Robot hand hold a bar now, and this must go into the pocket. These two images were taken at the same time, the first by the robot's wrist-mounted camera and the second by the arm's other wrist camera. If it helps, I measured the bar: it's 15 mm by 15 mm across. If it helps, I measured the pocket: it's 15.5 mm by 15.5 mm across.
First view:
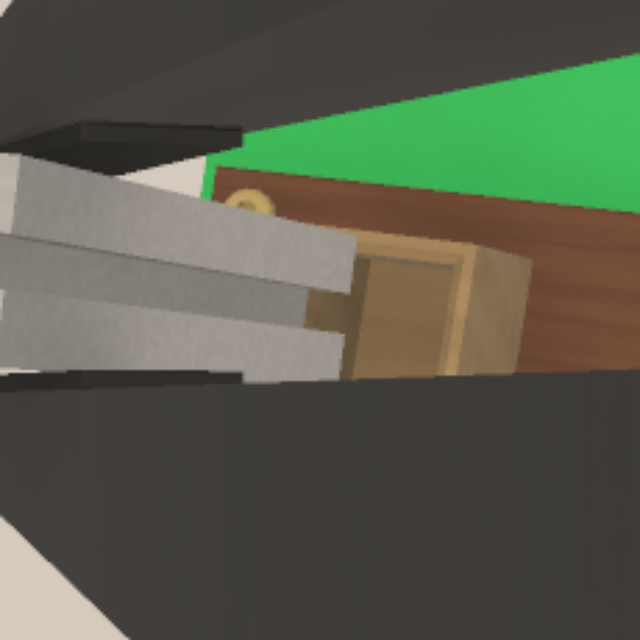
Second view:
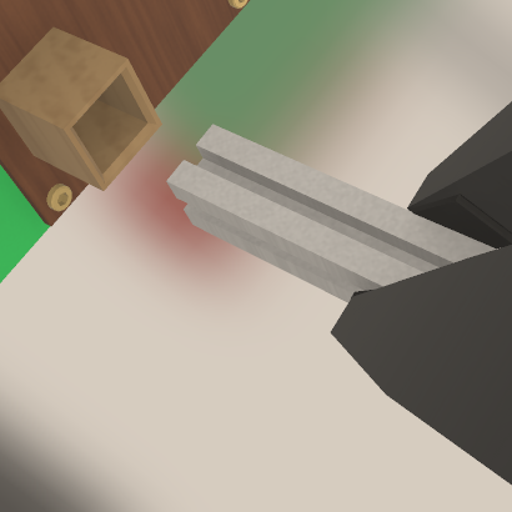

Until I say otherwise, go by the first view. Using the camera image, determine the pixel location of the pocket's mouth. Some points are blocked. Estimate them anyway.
[368, 327]

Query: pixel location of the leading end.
[273, 305]

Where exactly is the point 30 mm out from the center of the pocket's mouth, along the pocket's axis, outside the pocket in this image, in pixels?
[267, 313]

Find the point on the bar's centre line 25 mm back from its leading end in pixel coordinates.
[173, 290]

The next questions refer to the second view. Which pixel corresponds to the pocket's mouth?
[115, 126]

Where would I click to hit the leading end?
[202, 175]

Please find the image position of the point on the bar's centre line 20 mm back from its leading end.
[280, 212]

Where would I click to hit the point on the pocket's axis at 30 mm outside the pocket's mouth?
[224, 177]

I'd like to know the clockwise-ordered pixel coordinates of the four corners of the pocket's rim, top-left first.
[124, 74], [151, 124], [106, 176], [76, 128]

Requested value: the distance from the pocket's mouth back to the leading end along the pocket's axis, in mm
24

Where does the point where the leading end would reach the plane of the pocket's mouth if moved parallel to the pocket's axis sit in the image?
[116, 134]

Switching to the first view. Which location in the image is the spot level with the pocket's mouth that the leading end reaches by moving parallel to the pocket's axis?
[355, 318]

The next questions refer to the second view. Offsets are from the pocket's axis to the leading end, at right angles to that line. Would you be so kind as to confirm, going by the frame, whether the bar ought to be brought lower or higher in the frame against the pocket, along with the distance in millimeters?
Higher, 1 mm

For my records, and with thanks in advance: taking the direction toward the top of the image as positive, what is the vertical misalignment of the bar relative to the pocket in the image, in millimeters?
-1 mm

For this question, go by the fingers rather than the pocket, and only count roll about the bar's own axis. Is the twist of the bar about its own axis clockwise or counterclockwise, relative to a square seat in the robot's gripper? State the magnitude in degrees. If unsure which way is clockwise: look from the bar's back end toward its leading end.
7° clockwise

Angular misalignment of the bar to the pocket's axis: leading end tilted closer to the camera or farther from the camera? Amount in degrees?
0°

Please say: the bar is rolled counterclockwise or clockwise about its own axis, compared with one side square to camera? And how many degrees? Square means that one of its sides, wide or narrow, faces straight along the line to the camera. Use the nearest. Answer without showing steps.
23° clockwise

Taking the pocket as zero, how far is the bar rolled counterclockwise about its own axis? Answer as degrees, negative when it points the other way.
2

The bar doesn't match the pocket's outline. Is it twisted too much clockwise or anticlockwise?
anticlockwise

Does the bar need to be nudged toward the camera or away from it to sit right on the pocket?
Toward it

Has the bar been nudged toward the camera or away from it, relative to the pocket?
Away from it

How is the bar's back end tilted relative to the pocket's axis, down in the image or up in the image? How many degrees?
0°

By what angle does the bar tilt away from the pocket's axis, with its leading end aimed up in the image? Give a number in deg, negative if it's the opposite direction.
0

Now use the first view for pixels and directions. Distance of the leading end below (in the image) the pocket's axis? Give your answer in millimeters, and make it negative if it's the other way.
-1

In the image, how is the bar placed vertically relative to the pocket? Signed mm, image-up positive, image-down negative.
+1 mm
